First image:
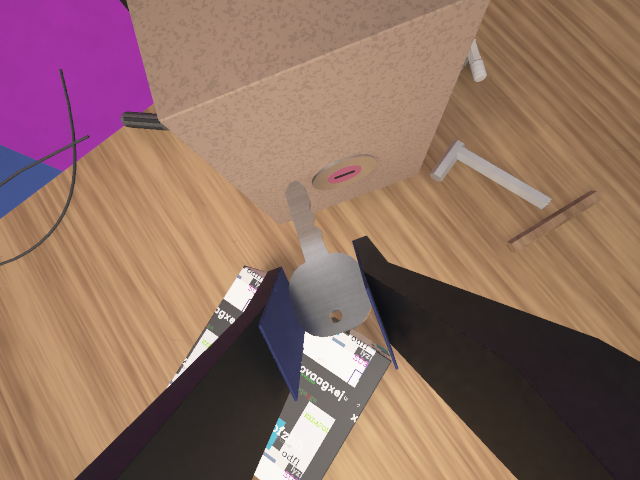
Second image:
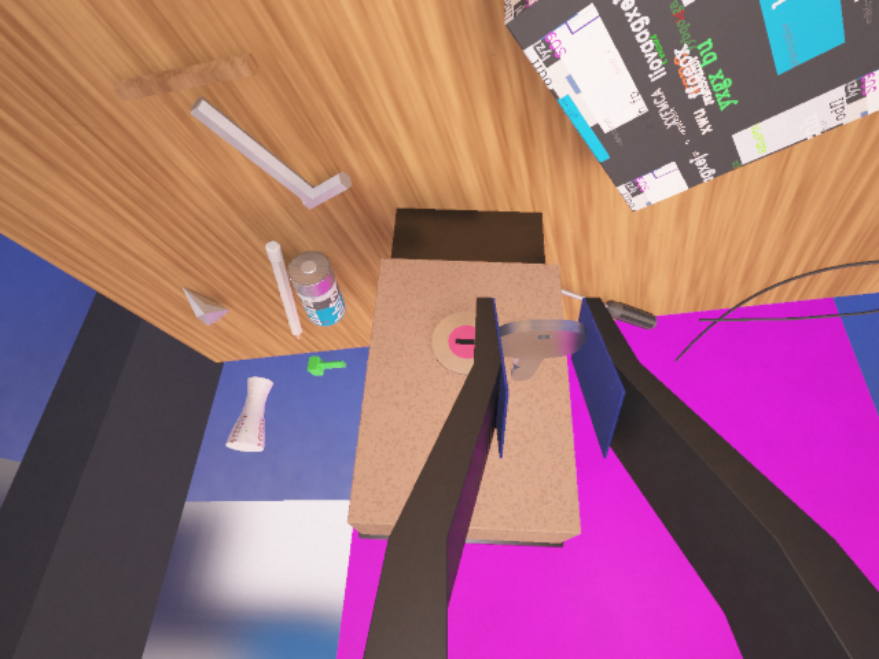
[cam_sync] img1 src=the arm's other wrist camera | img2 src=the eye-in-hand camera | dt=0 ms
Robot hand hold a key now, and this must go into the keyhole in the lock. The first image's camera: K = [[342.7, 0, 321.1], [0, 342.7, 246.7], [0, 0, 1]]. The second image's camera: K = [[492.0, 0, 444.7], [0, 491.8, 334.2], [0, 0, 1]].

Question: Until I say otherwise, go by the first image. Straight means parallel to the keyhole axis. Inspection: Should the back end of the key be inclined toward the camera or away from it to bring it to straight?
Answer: The back end should be inclined 9° away from the camera.
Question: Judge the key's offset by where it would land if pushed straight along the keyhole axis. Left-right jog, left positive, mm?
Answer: -19.1 mm
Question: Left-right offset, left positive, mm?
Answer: 19.1 mm
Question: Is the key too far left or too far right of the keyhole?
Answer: left
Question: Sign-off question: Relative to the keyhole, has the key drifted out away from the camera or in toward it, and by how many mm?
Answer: In toward the camera, 14.9 mm
